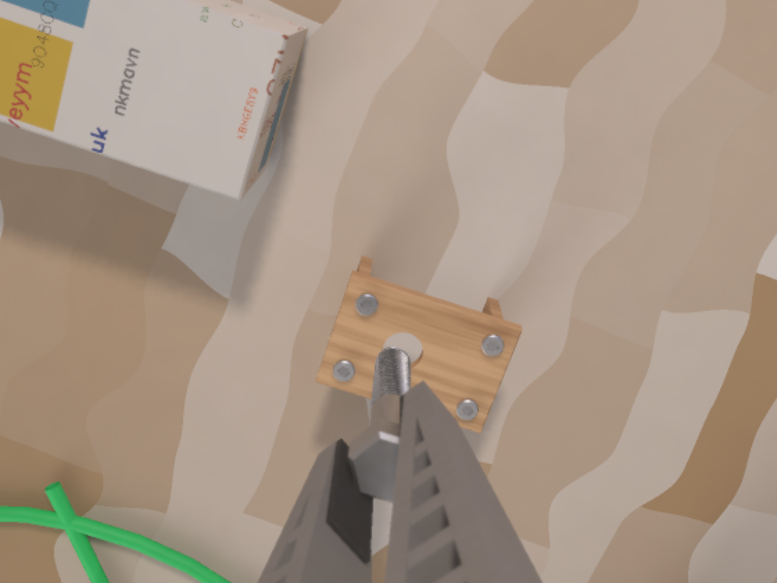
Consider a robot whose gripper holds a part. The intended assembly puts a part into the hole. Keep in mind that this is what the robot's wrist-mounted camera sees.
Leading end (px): (393, 362)
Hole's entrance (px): (402, 351)
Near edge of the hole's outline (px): (403, 332)
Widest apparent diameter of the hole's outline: 40 px
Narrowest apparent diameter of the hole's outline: 37 px
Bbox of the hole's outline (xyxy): [382, 332, 422, 370]
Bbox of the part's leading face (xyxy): [375, 346, 410, 378]
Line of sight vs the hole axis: 22 deg
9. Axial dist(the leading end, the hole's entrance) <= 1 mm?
No
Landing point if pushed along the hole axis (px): (394, 341)
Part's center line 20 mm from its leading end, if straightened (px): (391, 400)
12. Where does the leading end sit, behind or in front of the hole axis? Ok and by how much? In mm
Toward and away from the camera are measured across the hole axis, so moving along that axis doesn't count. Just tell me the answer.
In front, 2 mm
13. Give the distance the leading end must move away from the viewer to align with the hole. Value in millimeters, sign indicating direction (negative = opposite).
2
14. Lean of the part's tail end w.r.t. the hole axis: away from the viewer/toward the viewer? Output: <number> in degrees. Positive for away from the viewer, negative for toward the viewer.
0
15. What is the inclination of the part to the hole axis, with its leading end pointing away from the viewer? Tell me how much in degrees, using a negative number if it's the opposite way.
0
